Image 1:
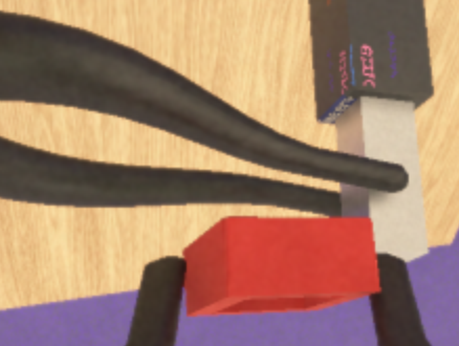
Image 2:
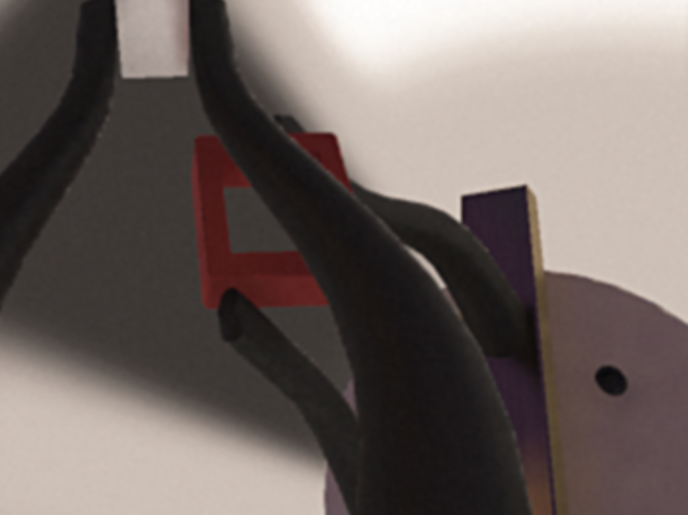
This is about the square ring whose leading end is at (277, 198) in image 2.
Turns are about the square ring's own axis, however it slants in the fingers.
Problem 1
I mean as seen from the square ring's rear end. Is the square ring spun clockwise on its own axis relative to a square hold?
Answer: Yes
